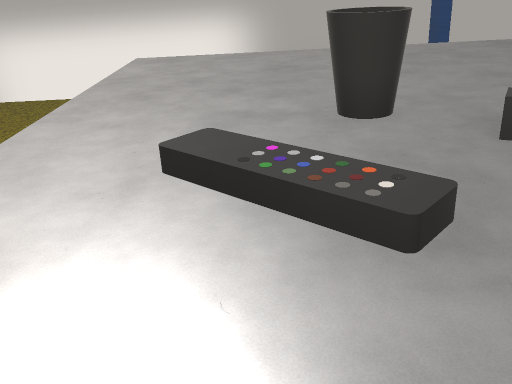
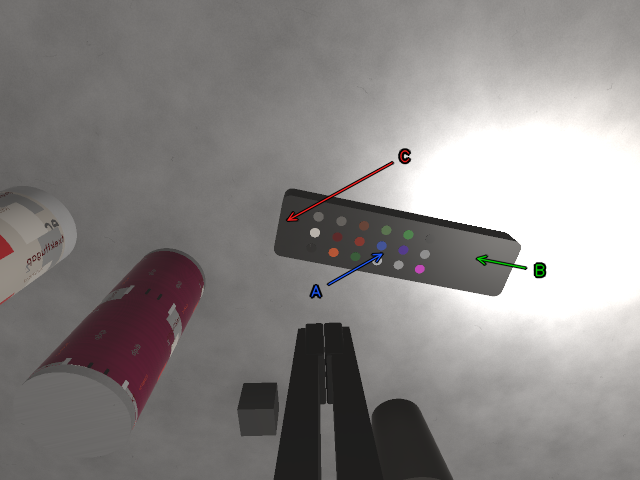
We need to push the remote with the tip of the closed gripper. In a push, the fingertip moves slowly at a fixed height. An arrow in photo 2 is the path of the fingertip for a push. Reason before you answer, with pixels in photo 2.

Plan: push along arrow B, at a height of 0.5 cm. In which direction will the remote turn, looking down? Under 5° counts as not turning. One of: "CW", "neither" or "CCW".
Center of mass: (395, 243)
Path: (525, 268) to (477, 258)
The line of the push goes through the center of mass.
That leaves almost no lever to turn it.
Answer: neither
